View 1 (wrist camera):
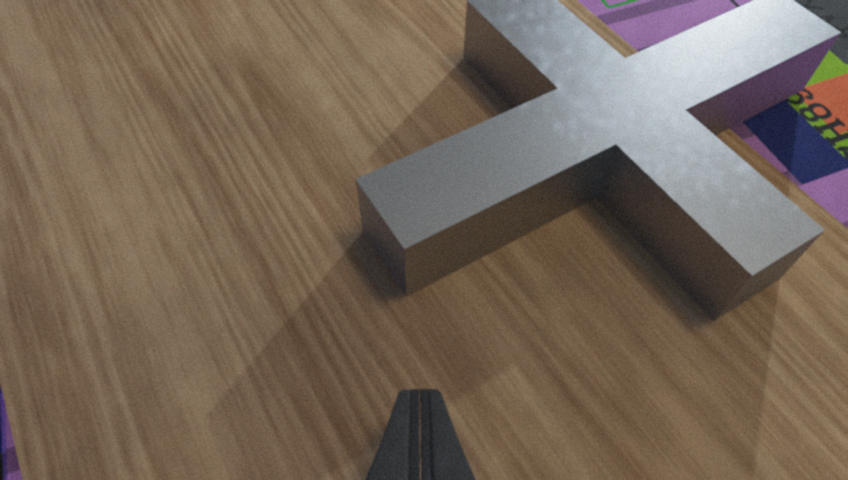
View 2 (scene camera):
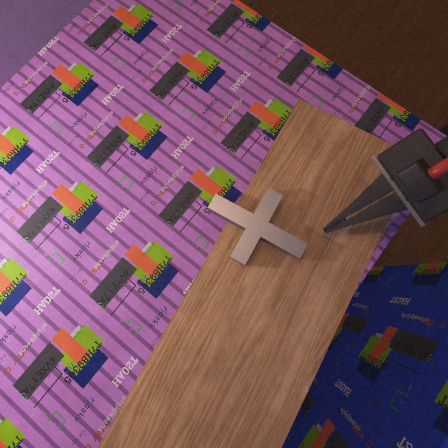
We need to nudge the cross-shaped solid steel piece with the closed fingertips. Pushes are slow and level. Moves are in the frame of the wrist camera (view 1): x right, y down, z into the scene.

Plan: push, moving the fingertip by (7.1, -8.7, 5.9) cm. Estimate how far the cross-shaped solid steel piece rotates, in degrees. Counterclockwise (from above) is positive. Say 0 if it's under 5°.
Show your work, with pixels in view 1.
The push goes from (419, 395) to (639, 82).
In view 1, it goes mostly up.
The center of mass is at (610, 128). Projected to the push's height, it's at (614, 115).
The push's line passes through the center of mass.
Pushing up, through the center of mass, slides it with almost no turn.
Answer: 0
